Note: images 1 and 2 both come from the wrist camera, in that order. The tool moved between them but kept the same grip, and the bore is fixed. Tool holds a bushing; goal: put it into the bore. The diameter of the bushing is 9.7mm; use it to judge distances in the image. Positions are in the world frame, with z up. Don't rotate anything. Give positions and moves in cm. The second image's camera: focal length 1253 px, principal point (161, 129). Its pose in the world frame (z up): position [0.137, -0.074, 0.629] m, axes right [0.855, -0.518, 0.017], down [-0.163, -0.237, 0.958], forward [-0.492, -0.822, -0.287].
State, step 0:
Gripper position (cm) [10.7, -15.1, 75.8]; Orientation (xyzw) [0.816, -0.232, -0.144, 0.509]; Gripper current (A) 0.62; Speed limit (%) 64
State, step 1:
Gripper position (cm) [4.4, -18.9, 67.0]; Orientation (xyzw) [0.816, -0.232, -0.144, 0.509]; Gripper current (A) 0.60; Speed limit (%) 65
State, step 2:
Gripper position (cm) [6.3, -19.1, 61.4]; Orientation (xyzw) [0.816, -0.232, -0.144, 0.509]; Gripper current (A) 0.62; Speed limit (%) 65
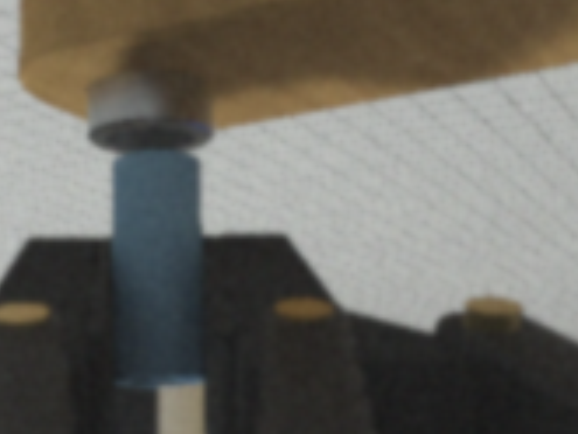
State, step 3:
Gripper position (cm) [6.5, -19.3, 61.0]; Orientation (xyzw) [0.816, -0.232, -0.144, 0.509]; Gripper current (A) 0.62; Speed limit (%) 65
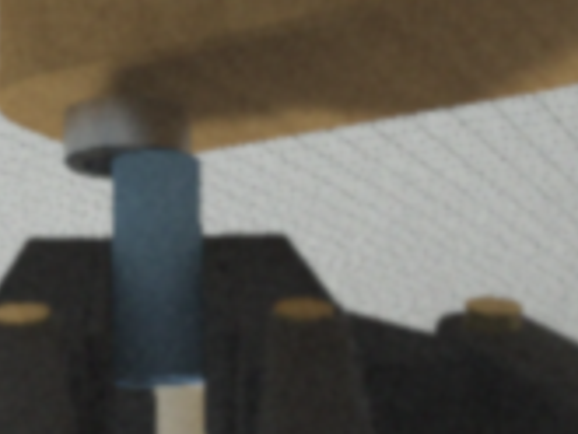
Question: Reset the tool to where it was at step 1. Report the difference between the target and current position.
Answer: [-2.1, 0.4, 6.0]
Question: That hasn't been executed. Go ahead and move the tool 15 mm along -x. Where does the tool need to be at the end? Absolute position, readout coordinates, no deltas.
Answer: [5.0, -19.3, 61.0]
